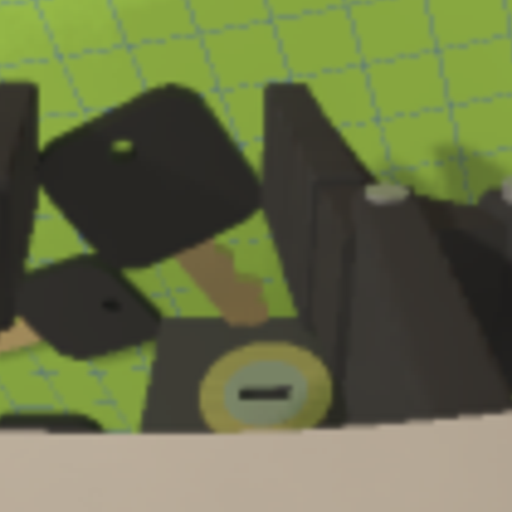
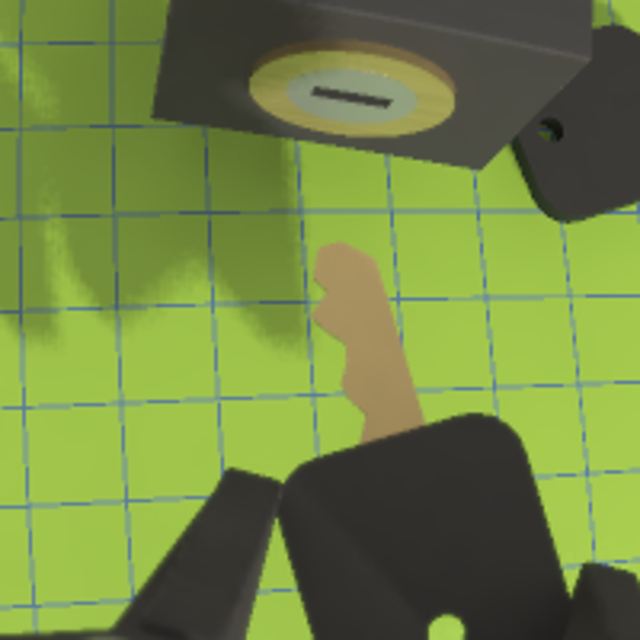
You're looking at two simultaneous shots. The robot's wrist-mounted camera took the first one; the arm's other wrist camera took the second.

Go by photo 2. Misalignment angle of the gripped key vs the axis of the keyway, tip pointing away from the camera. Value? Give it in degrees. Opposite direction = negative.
-2
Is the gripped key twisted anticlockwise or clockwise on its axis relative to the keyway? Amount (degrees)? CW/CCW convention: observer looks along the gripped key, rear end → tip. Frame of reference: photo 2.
13 deg anticlockwise
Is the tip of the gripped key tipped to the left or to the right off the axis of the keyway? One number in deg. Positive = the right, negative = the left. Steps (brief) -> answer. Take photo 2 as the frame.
Tip at (330, 246)
30 mm back along its center line: (408, 507)
If it were straight, that would be at (304, 517)
The difference has a component of 103.3 px to the right
At about 9.34 px/mm, that's 103.3 / 9.34 = 11.1 mm
Its rear end leans asin(11.1 / 30) = 22° that way, so its tip points to the left
Final answer: -22
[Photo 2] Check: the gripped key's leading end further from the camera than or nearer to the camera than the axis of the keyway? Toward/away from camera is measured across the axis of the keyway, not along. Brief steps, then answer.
Photo 2: tip at (330, 246), keyway at (351, 97)
Photo 1: tip at (259, 317), keyway at (265, 392)
Let g be the gap along the axis, d the offset away from photo 2's camera, and s the offset to the right in photo 2
s ≈ -0.7 mm
In photo 2 it looks 16.7 mm out along the axis: 0.91 g + 0.41 d = 16.7
In photo 1 it looks 13.0 mm out along the axis: 0.59 g + 0.81 d + 0.02 s = 13.0
Solving: g = 16.5 mm, d = 4.0 mm
Final answer: further
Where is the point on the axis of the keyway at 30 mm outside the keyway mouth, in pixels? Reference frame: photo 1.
(249, 284)
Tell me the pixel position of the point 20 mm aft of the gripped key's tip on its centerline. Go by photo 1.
(201, 246)
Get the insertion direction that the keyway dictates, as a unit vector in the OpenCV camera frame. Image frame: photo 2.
[0.08, -0.98, 0.16]
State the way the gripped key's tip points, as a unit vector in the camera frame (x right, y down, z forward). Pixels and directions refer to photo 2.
[-0.29, -0.95, 0.09]
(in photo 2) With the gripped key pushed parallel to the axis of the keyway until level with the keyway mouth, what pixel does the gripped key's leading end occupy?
(343, 110)
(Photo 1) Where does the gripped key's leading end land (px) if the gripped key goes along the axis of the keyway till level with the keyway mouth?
(267, 374)
